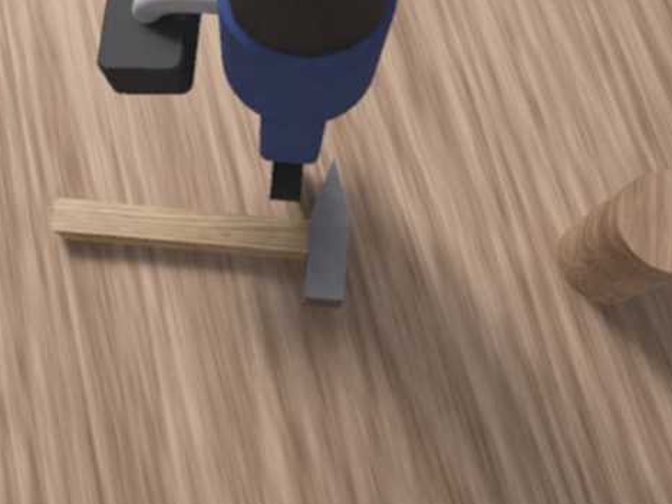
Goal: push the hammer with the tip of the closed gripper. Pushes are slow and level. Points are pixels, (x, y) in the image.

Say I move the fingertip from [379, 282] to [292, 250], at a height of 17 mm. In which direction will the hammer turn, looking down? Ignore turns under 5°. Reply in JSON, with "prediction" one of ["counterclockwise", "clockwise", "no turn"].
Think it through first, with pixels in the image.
In the image, it goes mostly left.
The center of mass is at [311, 244].
The push's line passes below the center of mass.
Pushing left, below the center of mass, turns it clockwise.
Answer: {"prediction": "clockwise"}
